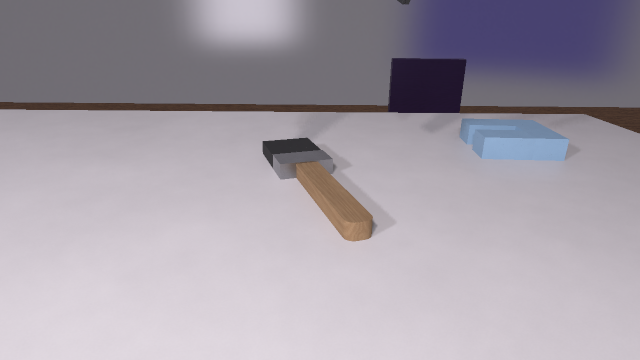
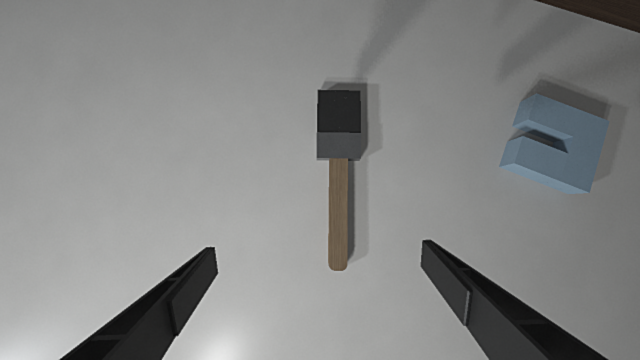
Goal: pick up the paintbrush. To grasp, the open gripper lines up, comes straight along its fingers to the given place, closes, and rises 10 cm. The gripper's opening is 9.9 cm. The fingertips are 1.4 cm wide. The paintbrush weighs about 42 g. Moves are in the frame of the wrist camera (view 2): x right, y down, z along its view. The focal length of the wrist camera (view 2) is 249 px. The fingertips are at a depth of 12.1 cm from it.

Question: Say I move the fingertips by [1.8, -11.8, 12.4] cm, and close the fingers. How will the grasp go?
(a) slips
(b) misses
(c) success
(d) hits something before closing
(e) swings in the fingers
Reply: b
